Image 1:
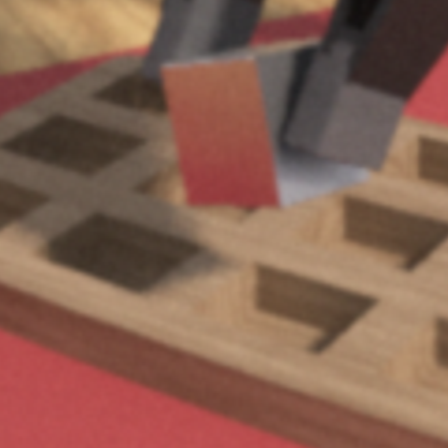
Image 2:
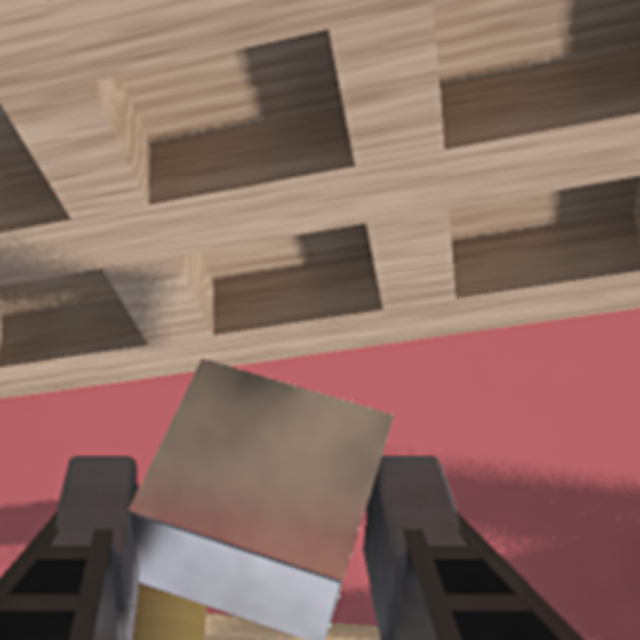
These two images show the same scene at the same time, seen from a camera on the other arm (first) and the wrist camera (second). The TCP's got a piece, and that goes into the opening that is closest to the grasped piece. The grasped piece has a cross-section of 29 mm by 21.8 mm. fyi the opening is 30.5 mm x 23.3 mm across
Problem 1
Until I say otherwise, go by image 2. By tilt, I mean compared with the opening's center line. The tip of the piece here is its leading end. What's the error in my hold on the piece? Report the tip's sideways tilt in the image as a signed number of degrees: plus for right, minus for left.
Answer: 19.3°
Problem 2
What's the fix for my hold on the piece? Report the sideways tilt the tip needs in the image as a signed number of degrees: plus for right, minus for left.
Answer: -19.3°
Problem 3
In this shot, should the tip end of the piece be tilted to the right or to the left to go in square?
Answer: It should be tilted to the left.
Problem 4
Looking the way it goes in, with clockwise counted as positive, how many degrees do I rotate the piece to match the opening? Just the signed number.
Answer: -15.0
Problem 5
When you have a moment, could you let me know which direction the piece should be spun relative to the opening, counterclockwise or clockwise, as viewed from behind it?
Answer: Counterclockwise
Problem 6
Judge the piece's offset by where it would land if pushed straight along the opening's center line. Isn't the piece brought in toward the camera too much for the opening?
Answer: No
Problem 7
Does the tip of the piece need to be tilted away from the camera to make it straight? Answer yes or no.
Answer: no
